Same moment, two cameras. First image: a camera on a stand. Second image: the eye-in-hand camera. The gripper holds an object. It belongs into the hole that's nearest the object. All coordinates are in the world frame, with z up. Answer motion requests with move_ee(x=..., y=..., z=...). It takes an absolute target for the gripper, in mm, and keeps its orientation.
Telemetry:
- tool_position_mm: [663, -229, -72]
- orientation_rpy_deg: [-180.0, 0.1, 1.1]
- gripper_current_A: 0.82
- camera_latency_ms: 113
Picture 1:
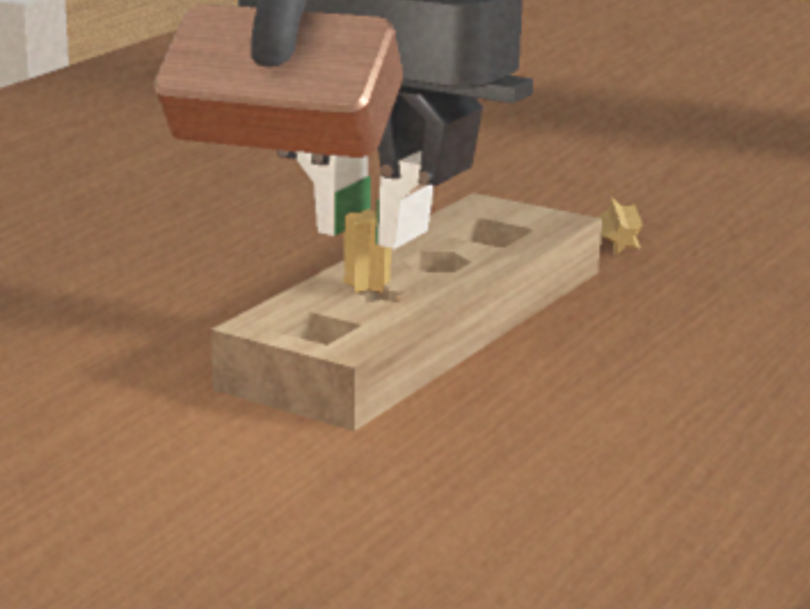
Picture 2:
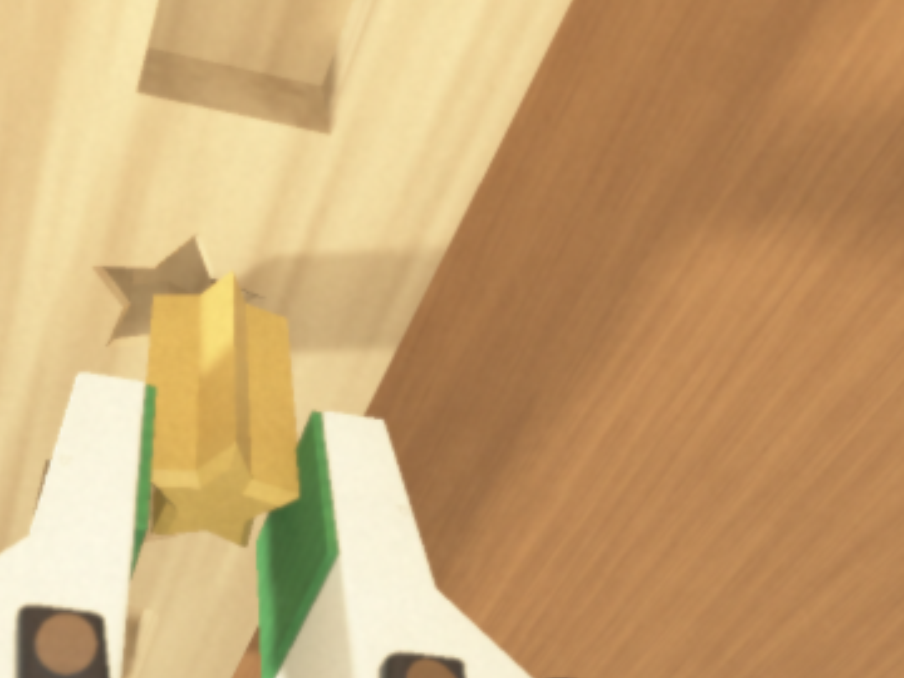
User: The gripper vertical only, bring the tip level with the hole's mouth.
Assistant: move_ee(x=663, y=-229, z=-73)
